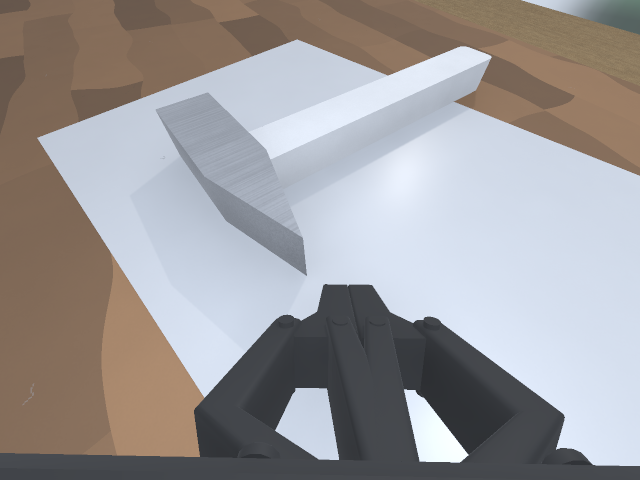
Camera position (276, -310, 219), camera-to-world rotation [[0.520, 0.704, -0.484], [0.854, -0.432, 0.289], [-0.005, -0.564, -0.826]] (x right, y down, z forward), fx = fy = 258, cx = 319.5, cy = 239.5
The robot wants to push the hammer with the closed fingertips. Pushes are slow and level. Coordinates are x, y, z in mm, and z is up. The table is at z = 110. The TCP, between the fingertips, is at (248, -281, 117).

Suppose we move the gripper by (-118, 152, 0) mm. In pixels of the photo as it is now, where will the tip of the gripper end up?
(419, 85)

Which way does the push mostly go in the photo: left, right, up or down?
up

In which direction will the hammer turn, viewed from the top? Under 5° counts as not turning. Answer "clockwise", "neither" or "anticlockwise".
anticlockwise
